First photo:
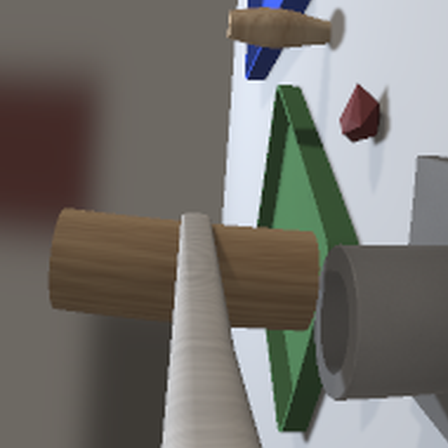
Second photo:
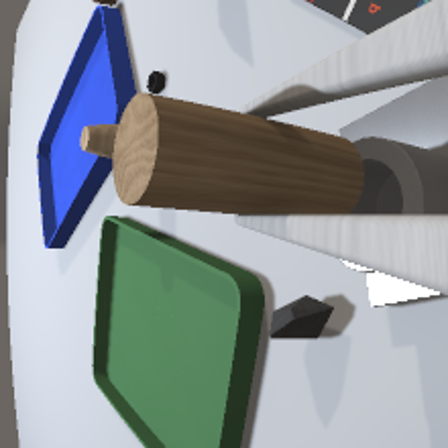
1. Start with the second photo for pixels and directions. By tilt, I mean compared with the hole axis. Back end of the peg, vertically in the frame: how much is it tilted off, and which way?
2.0°, up

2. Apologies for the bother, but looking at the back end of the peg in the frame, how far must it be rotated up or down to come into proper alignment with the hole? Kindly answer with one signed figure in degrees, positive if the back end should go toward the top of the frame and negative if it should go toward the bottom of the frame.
-2.0°

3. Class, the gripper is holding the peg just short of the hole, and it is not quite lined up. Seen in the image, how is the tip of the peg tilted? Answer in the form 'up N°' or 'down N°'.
down 2.0°

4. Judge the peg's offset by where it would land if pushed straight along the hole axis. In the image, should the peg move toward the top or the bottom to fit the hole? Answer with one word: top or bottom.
bottom

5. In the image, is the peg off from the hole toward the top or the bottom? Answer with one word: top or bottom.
top

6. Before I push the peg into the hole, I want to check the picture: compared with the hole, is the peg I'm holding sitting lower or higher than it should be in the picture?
higher

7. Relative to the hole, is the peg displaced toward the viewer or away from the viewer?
Away from the viewer

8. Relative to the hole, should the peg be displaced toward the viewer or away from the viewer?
Toward the viewer

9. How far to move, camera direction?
8.2 mm toward the camera.
